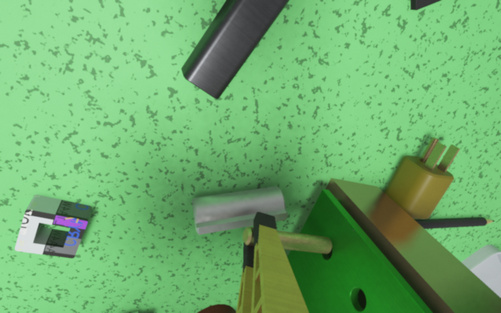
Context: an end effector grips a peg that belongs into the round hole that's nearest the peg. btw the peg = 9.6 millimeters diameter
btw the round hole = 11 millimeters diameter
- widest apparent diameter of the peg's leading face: 12 px
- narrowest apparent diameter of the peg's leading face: 8 px
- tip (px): (328, 245)
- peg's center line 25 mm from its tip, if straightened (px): (293, 242)
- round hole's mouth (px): (326, 250)
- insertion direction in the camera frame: [0.91, 0.18, 0.38]
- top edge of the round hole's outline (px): (326, 240)

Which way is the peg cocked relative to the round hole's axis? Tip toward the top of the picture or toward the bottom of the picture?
down

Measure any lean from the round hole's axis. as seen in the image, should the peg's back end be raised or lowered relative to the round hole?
it should be lowered.
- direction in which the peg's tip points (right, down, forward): [0.90, 0.21, 0.39]
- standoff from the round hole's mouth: 0 mm

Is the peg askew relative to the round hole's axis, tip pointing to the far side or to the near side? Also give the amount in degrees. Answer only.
1° to the far side
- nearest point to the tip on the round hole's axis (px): (325, 250)
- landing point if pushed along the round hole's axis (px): (328, 245)
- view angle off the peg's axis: 50°
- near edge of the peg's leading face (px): (332, 245)
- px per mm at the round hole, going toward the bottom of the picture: 1.7
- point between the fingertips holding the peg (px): (258, 230)
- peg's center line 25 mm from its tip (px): (293, 241)

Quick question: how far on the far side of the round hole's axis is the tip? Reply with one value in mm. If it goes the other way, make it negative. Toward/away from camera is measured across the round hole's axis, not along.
-2

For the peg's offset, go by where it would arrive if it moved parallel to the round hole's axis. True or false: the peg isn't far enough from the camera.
True
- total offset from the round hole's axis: 4 mm
